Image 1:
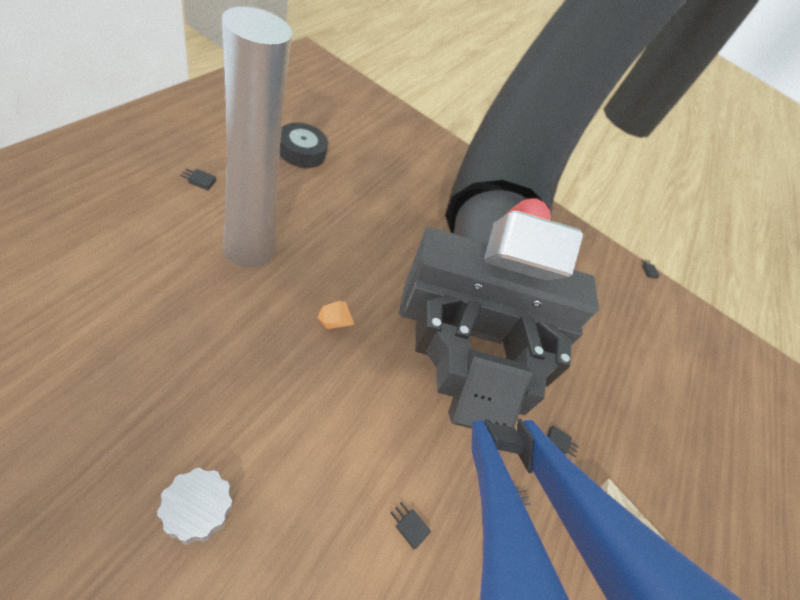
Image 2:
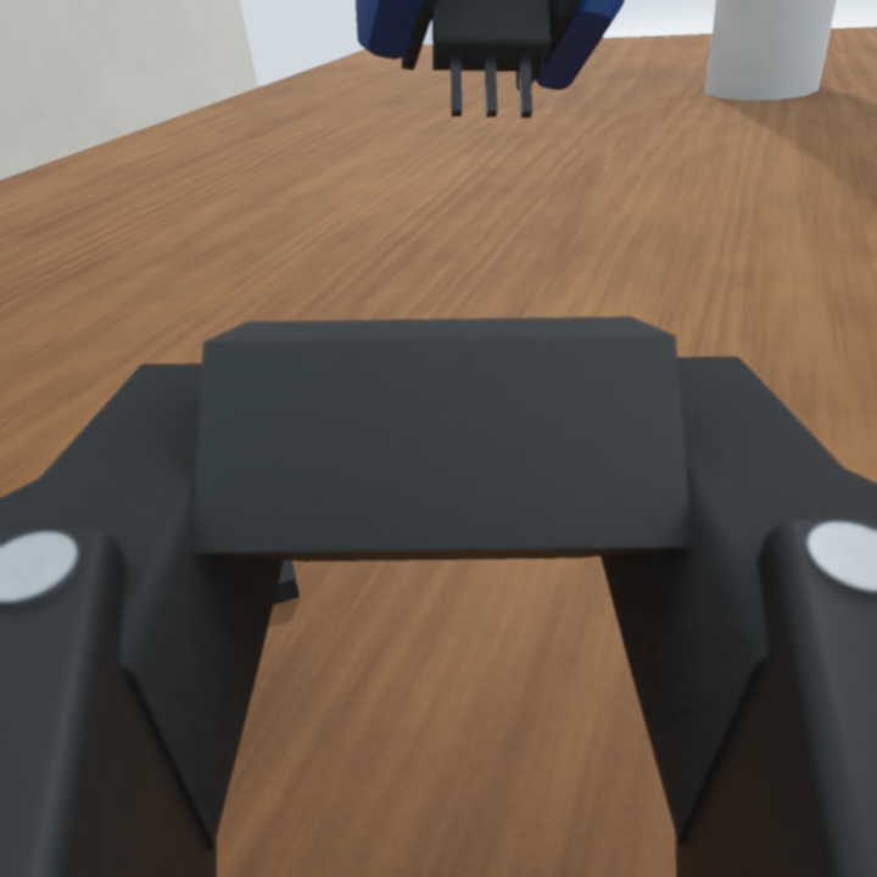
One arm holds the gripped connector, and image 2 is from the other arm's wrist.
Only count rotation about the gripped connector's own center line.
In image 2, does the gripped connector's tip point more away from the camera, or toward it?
Toward
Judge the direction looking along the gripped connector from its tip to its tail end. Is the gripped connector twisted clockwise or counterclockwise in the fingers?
Counterclockwise
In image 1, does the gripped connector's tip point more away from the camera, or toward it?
Away
